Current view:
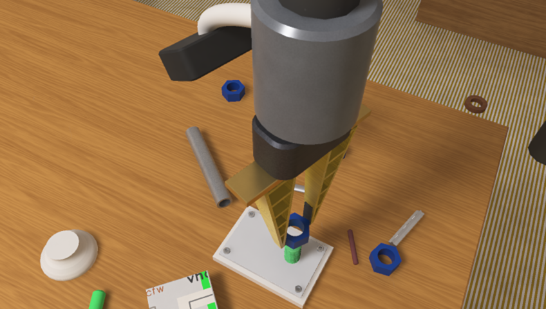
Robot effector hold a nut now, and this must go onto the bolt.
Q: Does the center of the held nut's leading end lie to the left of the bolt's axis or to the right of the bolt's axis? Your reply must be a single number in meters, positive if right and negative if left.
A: -0.0006

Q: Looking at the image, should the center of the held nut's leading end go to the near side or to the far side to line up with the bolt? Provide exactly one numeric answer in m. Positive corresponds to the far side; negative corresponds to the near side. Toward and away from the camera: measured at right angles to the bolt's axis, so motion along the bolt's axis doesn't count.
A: -0.0010
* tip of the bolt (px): [293, 244]
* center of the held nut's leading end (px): [293, 234]
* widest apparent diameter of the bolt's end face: 16 px
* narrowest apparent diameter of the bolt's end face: 14 px
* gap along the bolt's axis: 0.0169 m
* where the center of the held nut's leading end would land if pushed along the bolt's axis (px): [292, 243]
